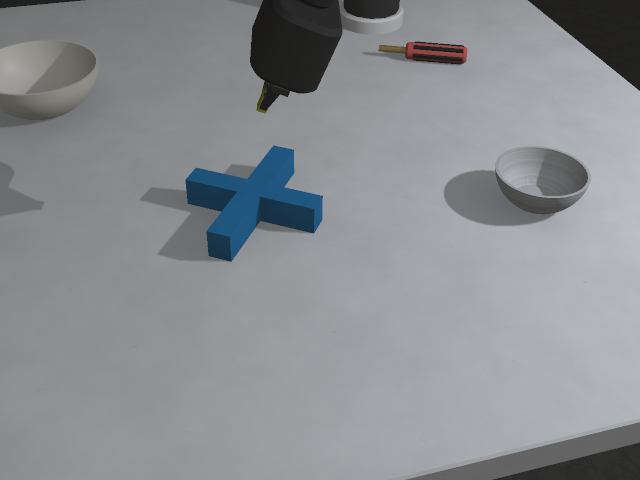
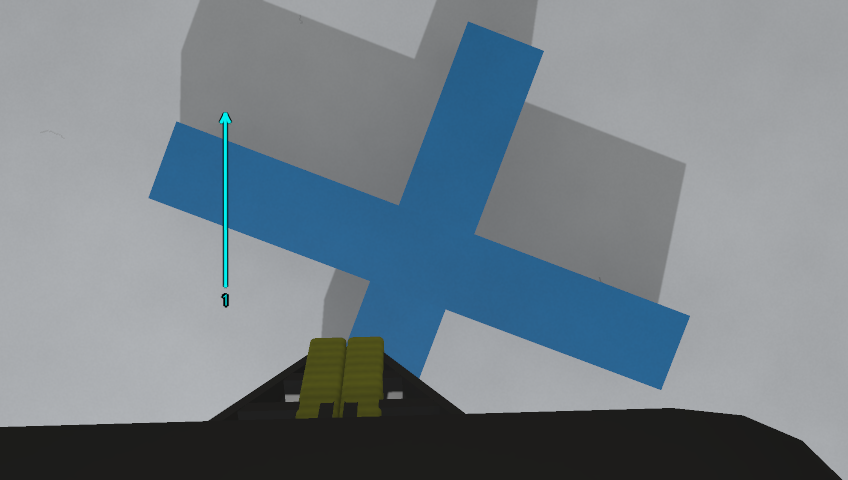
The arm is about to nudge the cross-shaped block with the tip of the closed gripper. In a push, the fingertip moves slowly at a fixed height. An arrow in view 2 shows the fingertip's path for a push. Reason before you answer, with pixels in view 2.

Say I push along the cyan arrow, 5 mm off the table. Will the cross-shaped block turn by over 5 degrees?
Center of mass: (421, 254)
Path: (225, 286) to (225, 114)
Looking along the push, its line passes 60 mm left of the center of mass.
Pushing on the left turns it clockwise.
Answer: Yes
